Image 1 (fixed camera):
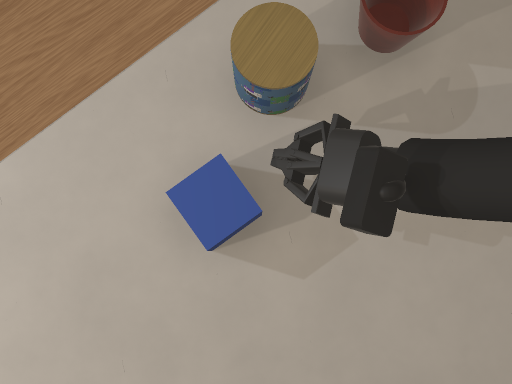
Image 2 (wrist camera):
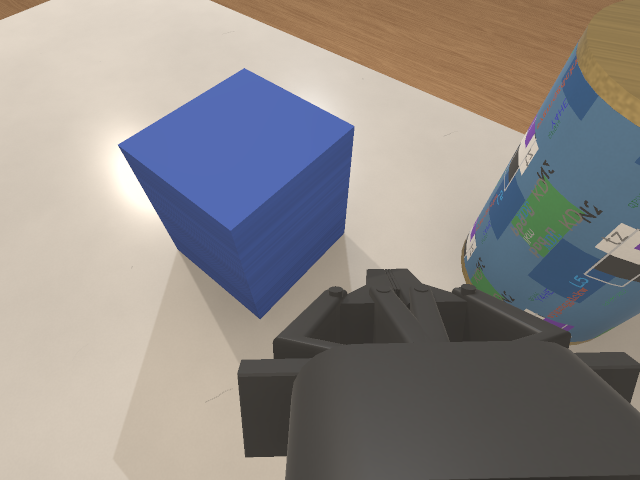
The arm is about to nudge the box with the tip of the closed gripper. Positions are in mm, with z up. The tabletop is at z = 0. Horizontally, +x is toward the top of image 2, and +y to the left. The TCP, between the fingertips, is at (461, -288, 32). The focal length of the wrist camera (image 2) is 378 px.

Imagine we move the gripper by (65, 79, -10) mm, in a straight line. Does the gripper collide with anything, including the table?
Yes
